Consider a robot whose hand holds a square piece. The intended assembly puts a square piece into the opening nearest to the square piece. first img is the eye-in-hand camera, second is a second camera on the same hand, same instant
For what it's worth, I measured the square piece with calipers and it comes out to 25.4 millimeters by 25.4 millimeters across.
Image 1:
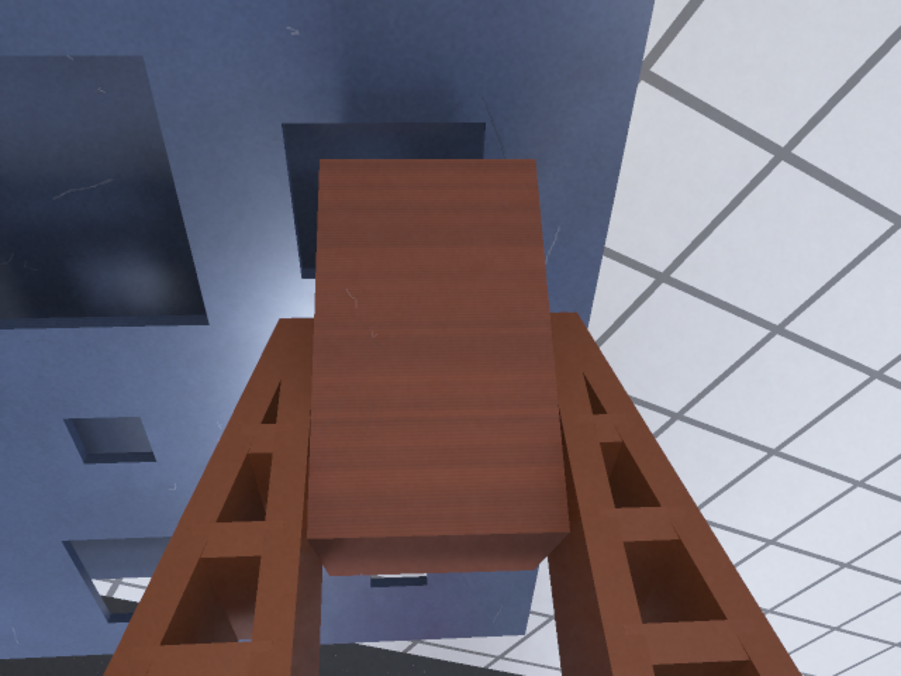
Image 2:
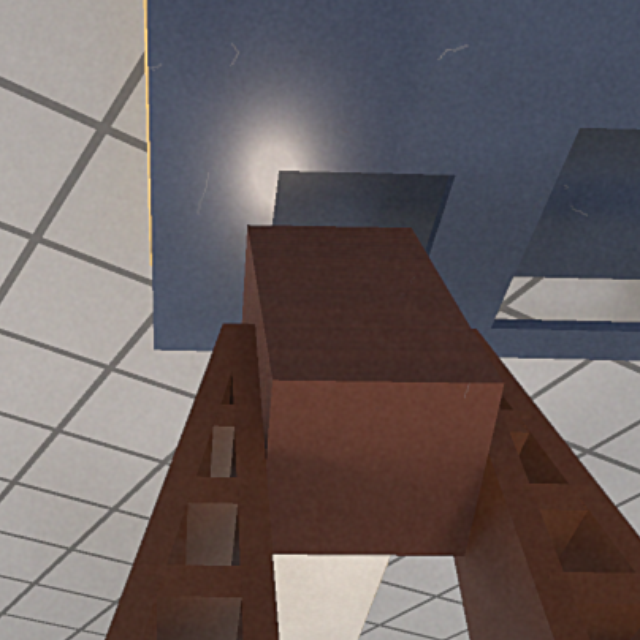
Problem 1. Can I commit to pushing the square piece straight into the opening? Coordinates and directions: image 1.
No. Tilt the square piece's tail end 21° closer to the camera, pivoting on its tip. Move the square piece 0.005 m left and 0.005 m farther from the camera. Then slide it straight in.
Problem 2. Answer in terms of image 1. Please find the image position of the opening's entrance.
(387, 206)
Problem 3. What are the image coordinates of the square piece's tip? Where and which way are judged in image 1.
(426, 217)
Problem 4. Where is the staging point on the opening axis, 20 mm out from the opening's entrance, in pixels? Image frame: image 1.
(388, 300)
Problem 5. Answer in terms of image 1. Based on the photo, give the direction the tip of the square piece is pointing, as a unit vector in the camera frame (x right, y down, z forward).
[-0.04, -0.92, 0.40]
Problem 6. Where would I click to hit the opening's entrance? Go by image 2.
(353, 236)
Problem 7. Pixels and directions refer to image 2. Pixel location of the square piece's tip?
(322, 299)
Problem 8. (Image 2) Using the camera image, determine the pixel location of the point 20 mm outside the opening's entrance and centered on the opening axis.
(367, 330)
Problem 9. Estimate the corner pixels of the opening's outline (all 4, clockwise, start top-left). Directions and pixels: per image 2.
(278, 170), (455, 175), (417, 292), (264, 288)
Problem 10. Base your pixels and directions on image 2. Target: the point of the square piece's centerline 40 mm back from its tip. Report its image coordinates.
(368, 453)
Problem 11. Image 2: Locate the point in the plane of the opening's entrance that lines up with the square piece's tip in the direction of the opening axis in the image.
(317, 256)
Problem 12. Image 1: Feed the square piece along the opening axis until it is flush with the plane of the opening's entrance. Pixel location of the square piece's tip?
(423, 175)
